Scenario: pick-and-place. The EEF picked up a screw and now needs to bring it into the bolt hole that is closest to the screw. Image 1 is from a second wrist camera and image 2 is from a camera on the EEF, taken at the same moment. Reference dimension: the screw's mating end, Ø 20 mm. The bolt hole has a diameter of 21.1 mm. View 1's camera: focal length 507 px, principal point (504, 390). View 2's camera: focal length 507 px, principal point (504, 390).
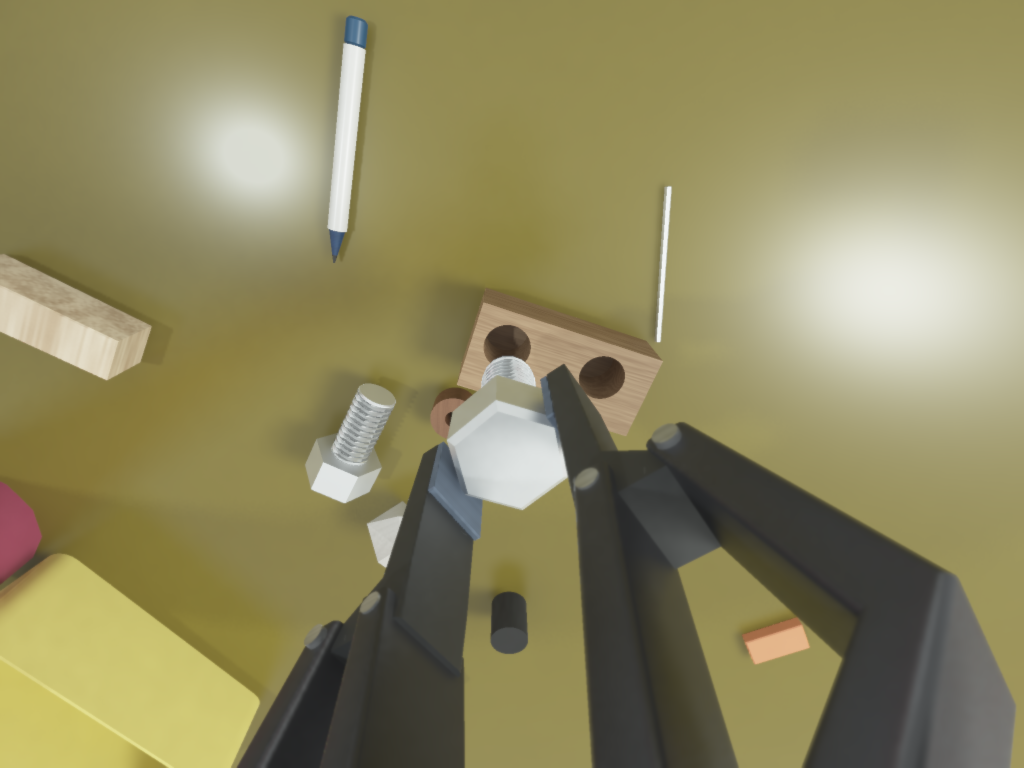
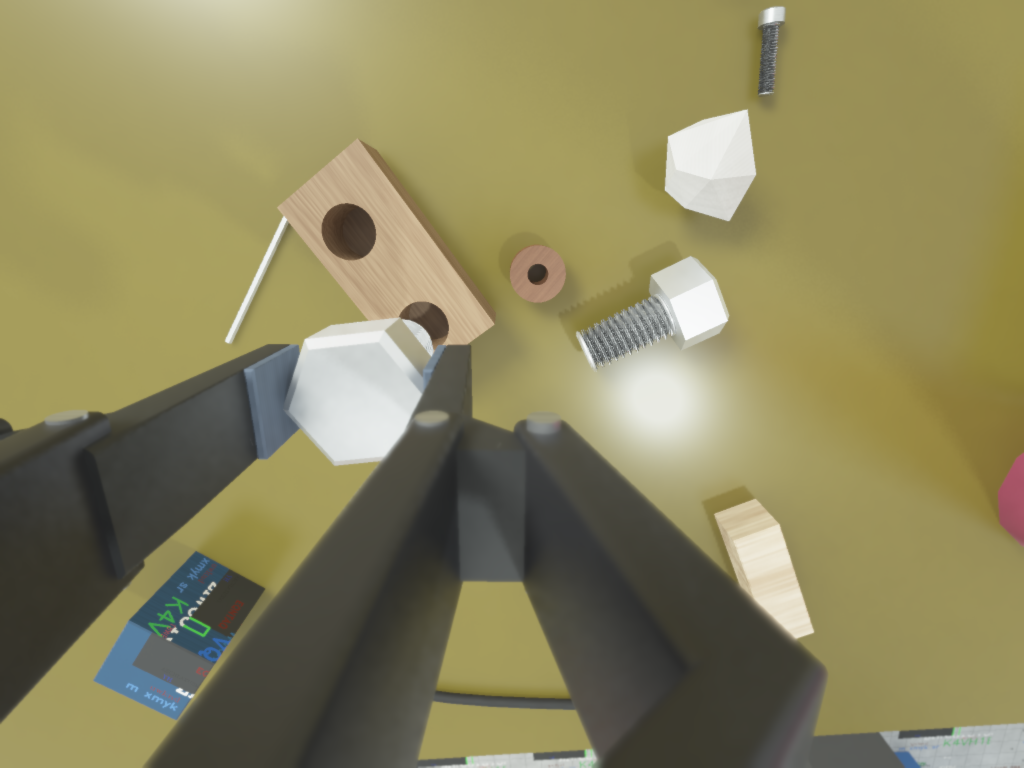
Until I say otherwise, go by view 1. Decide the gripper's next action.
It's lined up and straight, so guide it straight in.
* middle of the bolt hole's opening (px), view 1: (507, 347)
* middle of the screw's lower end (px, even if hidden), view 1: (508, 379)
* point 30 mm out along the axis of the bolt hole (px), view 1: (507, 373)
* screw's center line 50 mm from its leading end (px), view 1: (509, 447)
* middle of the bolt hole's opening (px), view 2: (423, 327)
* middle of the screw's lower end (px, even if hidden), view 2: (404, 347)
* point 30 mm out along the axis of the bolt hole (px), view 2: (409, 343)
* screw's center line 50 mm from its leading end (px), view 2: (364, 393)
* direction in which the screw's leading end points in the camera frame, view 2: [0.01, -0.30, 0.95]
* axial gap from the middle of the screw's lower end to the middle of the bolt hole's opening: 3.74 cm
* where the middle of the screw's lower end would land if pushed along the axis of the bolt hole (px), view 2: (422, 327)
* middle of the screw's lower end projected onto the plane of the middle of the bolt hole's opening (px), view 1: (507, 347)
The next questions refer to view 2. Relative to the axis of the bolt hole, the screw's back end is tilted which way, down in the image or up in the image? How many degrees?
0°
